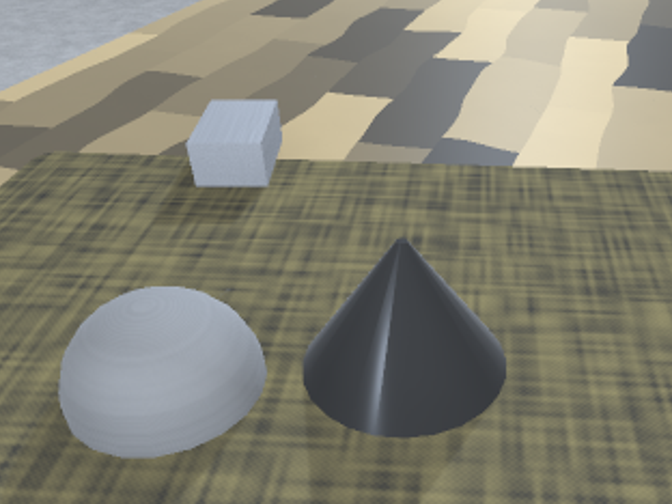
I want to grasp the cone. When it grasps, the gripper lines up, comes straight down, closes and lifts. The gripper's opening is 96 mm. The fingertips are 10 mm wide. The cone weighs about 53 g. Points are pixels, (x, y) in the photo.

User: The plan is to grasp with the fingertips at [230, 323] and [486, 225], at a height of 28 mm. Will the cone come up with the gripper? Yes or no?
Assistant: No
